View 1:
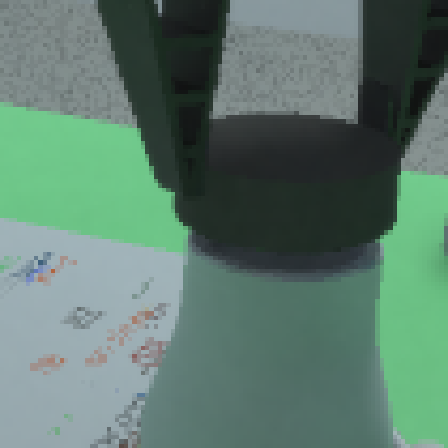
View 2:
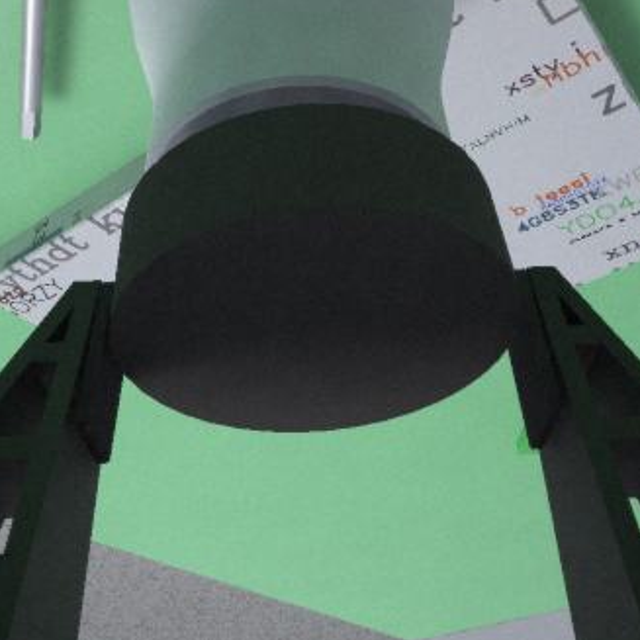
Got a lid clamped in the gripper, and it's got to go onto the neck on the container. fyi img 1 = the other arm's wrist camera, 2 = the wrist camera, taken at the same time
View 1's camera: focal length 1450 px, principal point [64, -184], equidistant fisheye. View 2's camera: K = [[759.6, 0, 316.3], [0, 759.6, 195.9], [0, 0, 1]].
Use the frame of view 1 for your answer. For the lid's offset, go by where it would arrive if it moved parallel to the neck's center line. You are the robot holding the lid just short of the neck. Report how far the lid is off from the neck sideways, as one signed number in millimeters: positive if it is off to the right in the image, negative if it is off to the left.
-0.8 mm
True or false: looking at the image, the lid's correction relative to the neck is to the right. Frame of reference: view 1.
True
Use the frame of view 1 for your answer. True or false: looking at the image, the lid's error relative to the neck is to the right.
False
